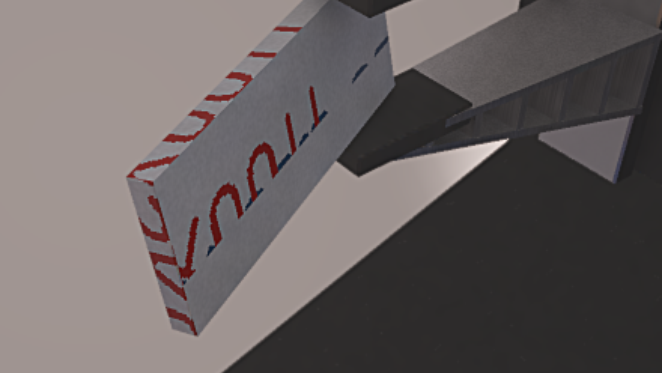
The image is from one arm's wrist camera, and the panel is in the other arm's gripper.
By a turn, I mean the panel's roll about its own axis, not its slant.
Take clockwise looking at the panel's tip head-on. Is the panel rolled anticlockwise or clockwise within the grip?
Anticlockwise

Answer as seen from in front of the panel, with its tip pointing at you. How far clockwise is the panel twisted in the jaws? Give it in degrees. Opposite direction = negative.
-11
